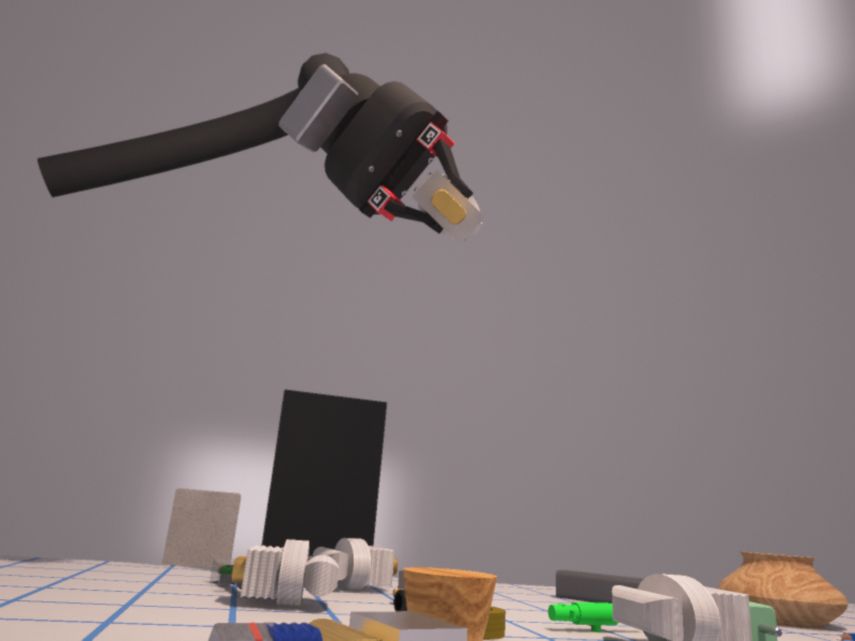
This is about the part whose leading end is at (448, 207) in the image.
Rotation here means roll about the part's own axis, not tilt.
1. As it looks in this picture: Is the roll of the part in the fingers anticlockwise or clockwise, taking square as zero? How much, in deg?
Clockwise, 4°

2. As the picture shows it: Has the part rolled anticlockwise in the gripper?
No

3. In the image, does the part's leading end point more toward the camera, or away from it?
Toward

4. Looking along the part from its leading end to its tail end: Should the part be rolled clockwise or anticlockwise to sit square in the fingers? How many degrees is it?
Anticlockwise, 4°
